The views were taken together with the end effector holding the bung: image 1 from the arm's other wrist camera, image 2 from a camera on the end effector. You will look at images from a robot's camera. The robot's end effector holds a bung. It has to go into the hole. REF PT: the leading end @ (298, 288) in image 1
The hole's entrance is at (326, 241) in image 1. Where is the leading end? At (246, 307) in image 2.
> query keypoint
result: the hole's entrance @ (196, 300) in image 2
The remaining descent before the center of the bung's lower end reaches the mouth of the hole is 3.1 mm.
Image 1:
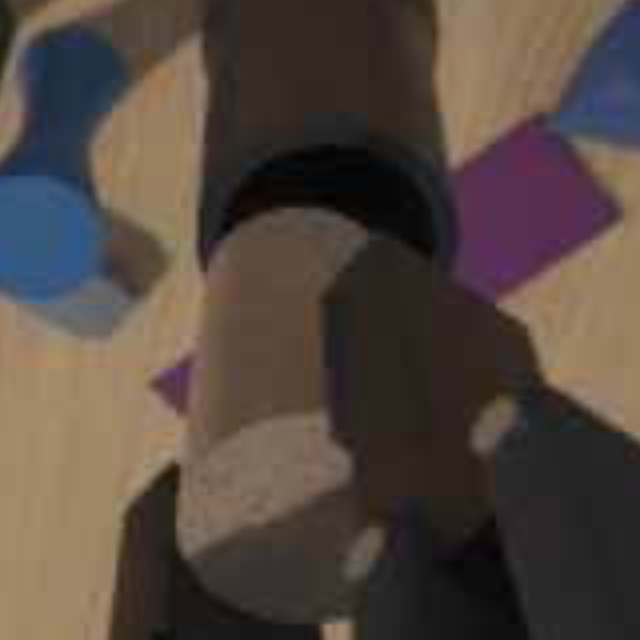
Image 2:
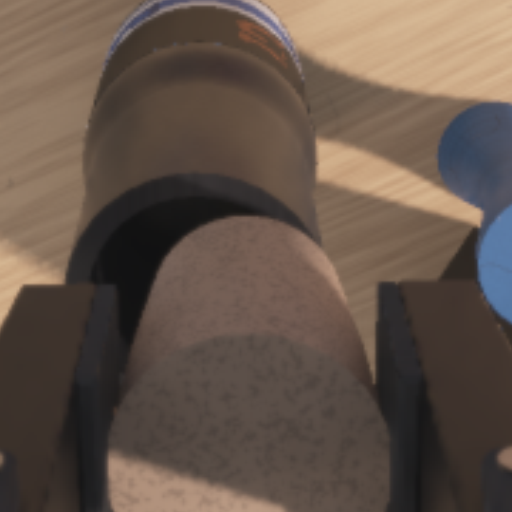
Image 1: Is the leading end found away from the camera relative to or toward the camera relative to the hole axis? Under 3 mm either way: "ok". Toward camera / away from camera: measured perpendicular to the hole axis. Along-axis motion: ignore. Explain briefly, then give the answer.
Image 1: leading end at (298, 288), hole at (326, 241)
Image 2: leading end at (246, 307), hole at (196, 300)
Let g be the gap along the axis, d the offset away from image 1's camera, and s the offset to the right in image 1
s ≈ -3.5 mm
In image 1 it looks 5.6 mm out along the axis: 0.51 g + 0.86 d + 0.01 s = 5.6
In image 2 it looks 0.6 mm out along the axis: 0.35 g - 0.62 d - 0.7 s = 0.6
Solving: g = 3.1 mm, d = 4.7 mm
Final answer: Away
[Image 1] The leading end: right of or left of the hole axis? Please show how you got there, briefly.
Leading end at (298, 288), hole at (326, 241)
Gap along the axis ≈ 3.1 mm
Pushed straight in, it lands at (298, 275)
Its miss has a component of 29.4 px left
Scale that way ≈ 8.35 px/mm
Offset = 29.4 / 8.35 = 3.5 mm
Final answer: Left
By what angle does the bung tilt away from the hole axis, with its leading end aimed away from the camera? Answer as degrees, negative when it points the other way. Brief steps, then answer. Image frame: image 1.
Leading end at (298, 288)
30 mm back along its center line: (306, 439)
If it were straight, that would be at (300, 440)
The difference has a component of 0.2 px toward the camera
At about 7.68 px/mm, that's 0.2 / 7.68 = 0.0 mm
Its tail end leans asin(0.0 / 30) = 0° that way
Final answer: 0
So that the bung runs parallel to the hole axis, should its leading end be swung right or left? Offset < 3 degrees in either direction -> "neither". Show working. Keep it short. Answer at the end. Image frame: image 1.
Leading end at (298, 288)
30 mm back along its center line: (306, 439)
If it were straight, that would be at (300, 440)
The difference has a component of 6.4 px right
At about 9.55 px/mm, that's 6.4 / 9.55 = 0.7 mm
Its tail end leans asin(0.7 / 30) = 1° that way, so its leading end points left
Final answer: neither
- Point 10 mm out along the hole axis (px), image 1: (328, 285)
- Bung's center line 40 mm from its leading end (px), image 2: (248, 451)
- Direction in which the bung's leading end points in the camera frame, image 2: [0.06, -0.29, 0.96]
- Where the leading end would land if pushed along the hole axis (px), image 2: (246, 298)
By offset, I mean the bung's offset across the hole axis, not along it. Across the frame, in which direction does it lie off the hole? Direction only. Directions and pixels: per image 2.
right
